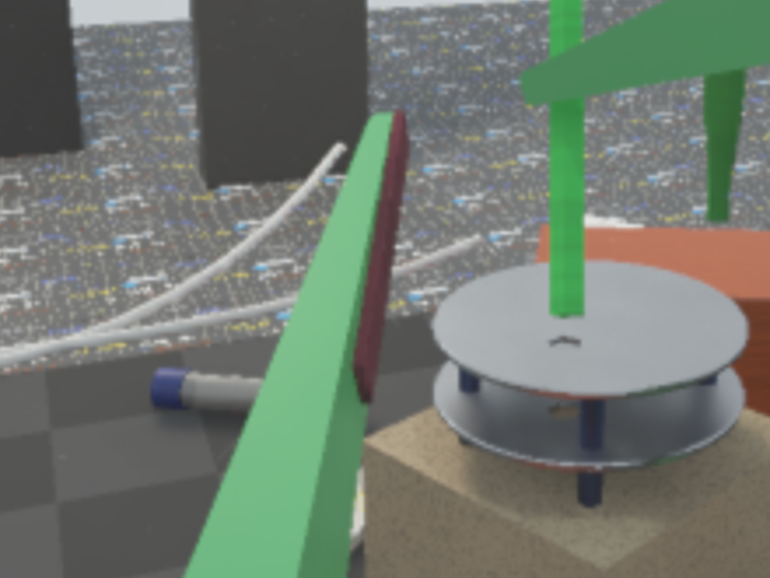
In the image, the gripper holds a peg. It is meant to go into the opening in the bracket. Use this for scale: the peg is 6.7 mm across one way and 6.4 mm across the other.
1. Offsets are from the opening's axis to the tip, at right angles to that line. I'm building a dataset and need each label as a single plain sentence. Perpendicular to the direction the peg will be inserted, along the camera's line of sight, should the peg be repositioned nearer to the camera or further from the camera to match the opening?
It should be repositioned further from the camera.
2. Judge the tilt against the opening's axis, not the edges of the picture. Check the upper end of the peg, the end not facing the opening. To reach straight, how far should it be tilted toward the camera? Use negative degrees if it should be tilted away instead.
33°
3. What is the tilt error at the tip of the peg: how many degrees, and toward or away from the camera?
33° toward the camera
